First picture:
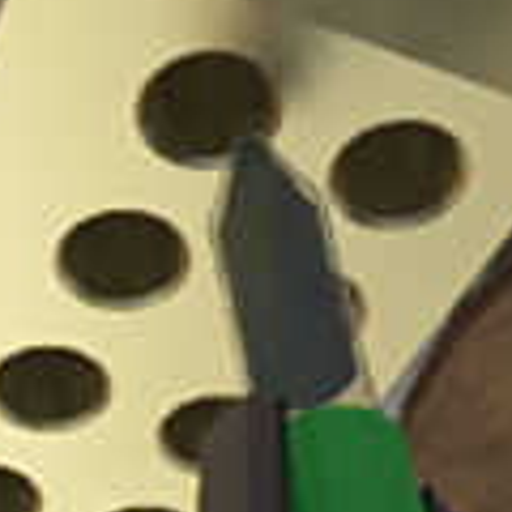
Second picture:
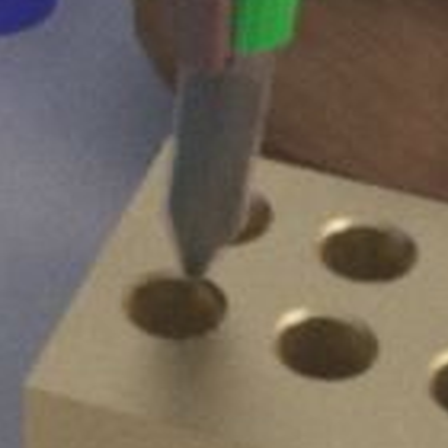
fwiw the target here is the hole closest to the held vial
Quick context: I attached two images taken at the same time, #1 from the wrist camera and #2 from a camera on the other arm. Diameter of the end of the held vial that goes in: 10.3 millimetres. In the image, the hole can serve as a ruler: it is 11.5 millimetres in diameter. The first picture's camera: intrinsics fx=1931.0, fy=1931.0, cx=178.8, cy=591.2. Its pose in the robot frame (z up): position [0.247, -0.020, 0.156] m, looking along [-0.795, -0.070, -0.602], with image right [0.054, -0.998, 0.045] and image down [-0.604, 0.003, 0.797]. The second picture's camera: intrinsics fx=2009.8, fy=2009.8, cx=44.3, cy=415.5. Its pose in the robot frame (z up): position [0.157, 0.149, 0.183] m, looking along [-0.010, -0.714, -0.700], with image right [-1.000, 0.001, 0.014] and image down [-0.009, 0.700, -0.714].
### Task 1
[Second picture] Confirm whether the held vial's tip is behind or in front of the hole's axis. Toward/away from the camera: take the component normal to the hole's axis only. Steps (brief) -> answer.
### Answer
The second picture: leading end at [192, 278], hole at [174, 303]
The first picture: leading end at [248, 141], hole at [209, 112]
Let g be the gap along the axis, d the offset away from the second picture's camera, and s the offset to the right in the second picture
s ≈ 2.0 mm
In the second picture it looks 3.2 mm out along the axis: 0.75 g + 0.66 d = 3.2
In the first picture it looks 3.2 mm across the axis (right is positive): 0.97 d - 0.23 s = 3.2
Solving: g = 0.9 mm, d = 3.8 mm
So: behind
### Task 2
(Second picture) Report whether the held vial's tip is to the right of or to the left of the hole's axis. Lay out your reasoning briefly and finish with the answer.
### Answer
Leading end at [192, 278], hole at [174, 303]
Gap along the axis ≈ 1.0 mm
Pushed straight in, it lands at [192, 285]
Its miss has a component of 16.2 px to the right
Scale that way ≈ 8.25 px/mm
Offset = 16.2 / 8.25 = 2.0 mm
So: right
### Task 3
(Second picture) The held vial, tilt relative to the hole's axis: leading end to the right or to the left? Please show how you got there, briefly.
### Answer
Leading end at [192, 278]
30 mm back along its center line: [228, 58]
If it were straight, that would be at [210, 73]
The difference has a component of 17.3 px to the right
At about 8.96 px/mm, that's 17.3 / 8.96 = 1.9 mm
Its rear end leans asin(1.9 / 30) = 4° that way, so its leading end points to the left
So: left
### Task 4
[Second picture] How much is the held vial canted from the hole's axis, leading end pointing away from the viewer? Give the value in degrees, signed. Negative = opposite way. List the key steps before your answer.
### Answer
Leading end at [192, 278]
30 mm back along its center line: [228, 58]
If it were straight, that would be at [210, 73]
The difference has a component of 17.9 px away from the viewer
At about 5.12 px/mm, that's 17.9 / 5.12 = 3.5 mm
Its rear end leans asin(3.5 / 30) = 7° that way, so its leading end points toward the viewer
So: -7
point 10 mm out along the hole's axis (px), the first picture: [216, 189]
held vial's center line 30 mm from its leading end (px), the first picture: [312, 413]
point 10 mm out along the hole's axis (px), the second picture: [179, 239]
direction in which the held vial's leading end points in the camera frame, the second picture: [-0.09, 0.78, 0.61]
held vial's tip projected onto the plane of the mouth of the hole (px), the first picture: [247, 134]
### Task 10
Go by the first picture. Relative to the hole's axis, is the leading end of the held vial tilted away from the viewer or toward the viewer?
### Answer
toward
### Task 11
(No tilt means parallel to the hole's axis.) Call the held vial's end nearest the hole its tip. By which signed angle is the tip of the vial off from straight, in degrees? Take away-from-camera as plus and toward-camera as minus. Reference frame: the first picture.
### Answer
-5°
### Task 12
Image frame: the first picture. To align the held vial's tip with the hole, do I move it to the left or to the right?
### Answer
left
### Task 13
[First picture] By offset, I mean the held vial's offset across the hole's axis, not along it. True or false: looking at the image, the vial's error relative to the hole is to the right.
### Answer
True
